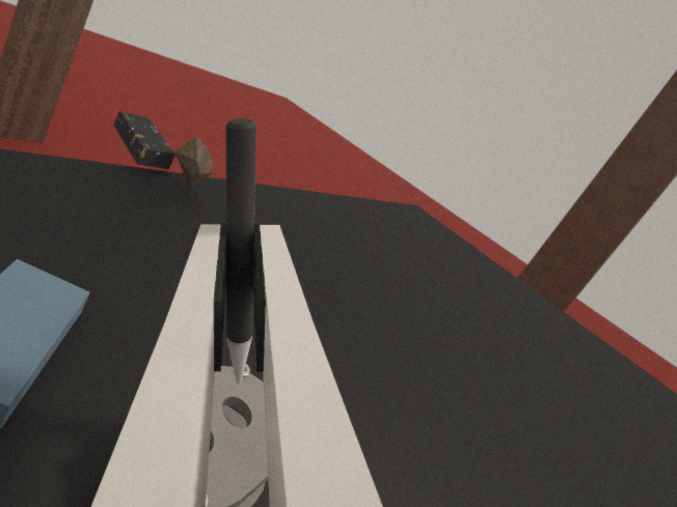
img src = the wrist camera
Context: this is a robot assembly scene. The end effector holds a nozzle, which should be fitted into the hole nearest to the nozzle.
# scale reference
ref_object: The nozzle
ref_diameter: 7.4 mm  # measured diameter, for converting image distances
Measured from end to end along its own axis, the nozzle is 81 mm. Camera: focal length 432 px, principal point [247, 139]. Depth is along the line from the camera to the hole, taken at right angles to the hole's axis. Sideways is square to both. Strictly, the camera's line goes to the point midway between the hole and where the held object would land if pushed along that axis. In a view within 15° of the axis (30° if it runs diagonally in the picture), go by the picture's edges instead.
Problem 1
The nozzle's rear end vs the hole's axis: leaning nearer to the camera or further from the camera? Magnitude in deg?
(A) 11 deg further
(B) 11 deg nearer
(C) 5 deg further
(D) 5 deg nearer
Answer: B
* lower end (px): [238, 381]
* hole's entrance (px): [237, 411]
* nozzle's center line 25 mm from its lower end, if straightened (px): [276, 318]
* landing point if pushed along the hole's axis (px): [226, 402]
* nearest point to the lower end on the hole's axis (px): [249, 390]
